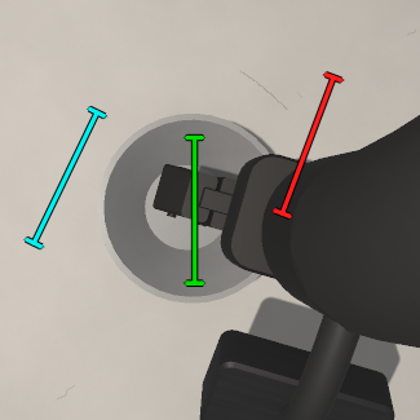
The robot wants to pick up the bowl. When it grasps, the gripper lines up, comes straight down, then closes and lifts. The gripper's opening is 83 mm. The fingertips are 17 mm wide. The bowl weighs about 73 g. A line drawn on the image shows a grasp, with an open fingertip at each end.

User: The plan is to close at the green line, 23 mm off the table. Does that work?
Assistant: No
